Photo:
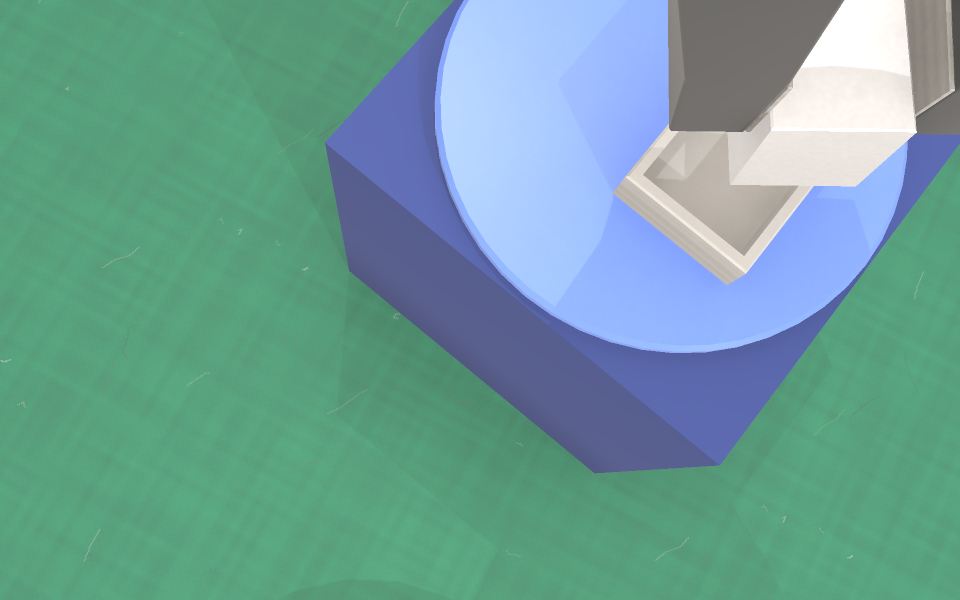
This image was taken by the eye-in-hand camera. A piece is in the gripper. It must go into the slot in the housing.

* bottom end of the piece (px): [787, 100]
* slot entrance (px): [746, 149]
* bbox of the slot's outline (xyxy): [642, 46, 846, 256]
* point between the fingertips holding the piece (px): [816, 62]
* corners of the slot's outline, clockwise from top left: [747, 46], [846, 124], [744, 256], [642, 174]
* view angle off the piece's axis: 28 degrees
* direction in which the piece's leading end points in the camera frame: [-0.01, 0.22, 0.98]
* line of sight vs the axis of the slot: 26 degrees
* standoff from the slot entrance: 17.8 mm
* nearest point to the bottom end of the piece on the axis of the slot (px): [788, 109]
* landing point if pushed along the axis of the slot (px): [744, 141]
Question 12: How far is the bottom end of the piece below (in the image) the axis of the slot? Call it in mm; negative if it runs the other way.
-1.3
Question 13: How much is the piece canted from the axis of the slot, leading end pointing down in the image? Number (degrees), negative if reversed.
2
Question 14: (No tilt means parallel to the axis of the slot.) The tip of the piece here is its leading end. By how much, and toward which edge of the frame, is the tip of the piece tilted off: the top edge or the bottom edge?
2° toward the bottom edge
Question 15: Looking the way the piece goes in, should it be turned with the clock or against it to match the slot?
With it
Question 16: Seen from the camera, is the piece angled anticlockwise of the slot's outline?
Yes
